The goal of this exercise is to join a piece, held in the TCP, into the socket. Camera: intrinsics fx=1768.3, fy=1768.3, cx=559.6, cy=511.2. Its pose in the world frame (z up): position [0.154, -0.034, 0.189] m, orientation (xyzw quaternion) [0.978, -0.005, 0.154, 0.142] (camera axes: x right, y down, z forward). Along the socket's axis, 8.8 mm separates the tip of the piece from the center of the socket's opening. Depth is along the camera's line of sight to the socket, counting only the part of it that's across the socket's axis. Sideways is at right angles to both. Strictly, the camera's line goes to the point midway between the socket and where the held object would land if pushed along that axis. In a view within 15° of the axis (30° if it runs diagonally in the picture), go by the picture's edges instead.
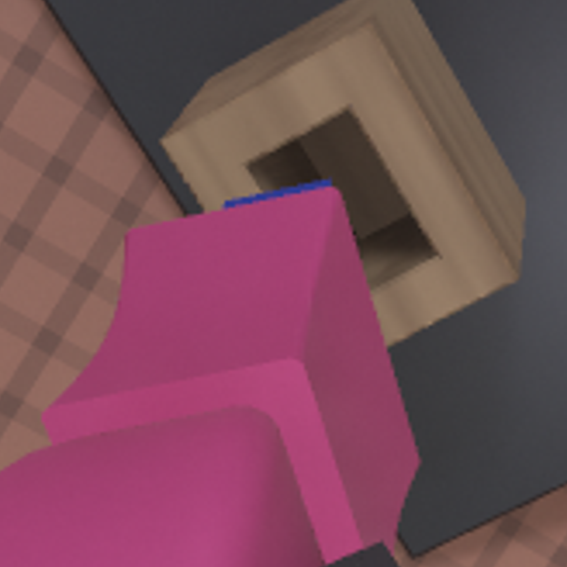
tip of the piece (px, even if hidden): (304, 246)
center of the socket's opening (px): (341, 213)
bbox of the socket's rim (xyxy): [244, 110, 436, 310]
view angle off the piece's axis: 24 degrees
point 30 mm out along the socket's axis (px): (299, 321)
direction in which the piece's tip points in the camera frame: [-0.02, -0.53, 0.85]
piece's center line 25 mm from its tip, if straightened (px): (262, 343)
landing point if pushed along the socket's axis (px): (316, 218)
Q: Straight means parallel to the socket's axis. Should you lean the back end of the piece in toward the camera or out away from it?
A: toward
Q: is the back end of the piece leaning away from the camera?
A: yes
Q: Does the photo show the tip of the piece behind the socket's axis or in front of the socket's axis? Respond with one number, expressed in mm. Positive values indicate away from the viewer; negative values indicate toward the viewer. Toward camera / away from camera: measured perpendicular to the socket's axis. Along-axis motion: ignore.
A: +1.5
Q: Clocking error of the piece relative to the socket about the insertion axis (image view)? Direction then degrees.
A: CW 16 deg
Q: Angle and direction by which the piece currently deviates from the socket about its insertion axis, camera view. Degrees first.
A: 16° clockwise
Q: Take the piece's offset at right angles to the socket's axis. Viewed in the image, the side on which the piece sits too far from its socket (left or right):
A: Left
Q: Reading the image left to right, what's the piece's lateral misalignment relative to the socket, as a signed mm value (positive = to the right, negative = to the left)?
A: -2.1 mm
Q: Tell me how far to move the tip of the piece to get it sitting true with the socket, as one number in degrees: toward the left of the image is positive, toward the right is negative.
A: -4°
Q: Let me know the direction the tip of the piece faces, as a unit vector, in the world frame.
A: [0.26, 0.27, -0.93]
